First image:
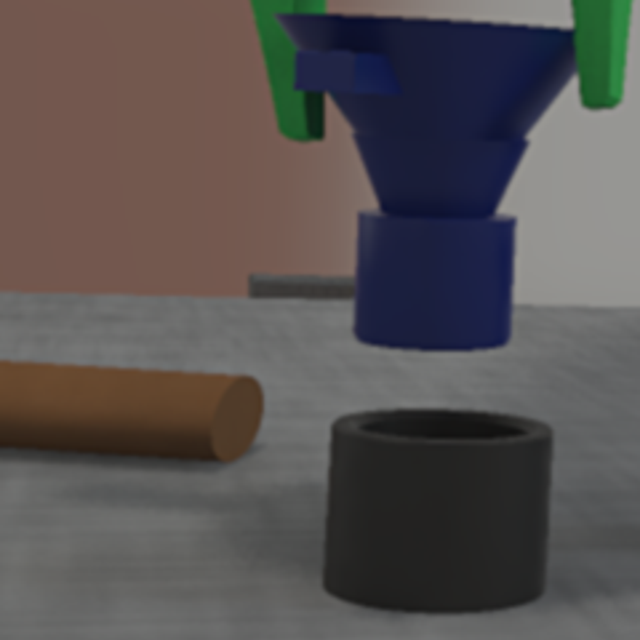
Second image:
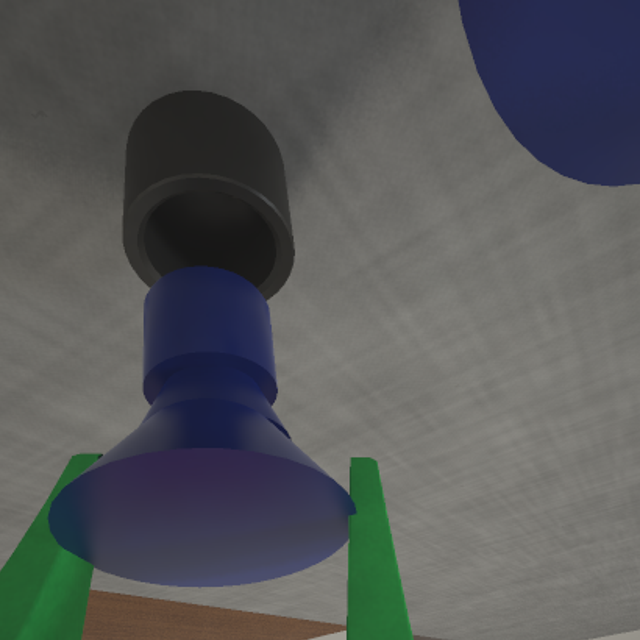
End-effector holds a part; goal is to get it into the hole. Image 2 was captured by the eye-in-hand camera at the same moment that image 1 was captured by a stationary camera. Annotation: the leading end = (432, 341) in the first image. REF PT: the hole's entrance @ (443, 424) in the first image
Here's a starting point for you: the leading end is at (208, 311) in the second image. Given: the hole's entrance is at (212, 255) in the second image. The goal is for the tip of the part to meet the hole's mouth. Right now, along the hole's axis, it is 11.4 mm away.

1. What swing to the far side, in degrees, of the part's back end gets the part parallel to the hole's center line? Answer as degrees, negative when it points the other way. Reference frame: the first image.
1

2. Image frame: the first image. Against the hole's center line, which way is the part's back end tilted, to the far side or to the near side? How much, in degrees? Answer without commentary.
1° to the near side

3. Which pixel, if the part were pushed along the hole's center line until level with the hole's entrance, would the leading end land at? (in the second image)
(206, 264)

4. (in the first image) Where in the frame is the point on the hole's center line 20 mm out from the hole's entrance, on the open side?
(451, 277)

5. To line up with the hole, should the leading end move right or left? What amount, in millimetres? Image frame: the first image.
2.1 mm right

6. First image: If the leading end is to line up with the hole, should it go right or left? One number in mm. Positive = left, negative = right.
-2.1

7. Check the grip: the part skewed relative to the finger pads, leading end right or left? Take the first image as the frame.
Left

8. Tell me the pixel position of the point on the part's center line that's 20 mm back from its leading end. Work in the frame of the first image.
(438, 193)

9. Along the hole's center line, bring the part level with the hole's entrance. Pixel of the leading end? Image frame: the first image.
(427, 425)

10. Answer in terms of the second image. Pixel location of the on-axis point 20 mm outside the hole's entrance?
(216, 341)

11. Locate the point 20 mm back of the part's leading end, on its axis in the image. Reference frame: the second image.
(213, 407)

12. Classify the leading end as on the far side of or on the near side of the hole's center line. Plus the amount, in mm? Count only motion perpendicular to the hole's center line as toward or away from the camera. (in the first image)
1.3 mm to the near side

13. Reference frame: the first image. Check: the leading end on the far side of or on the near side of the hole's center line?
Near side

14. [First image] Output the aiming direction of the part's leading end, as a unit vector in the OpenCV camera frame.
[-0.05, 1.00, 0.01]
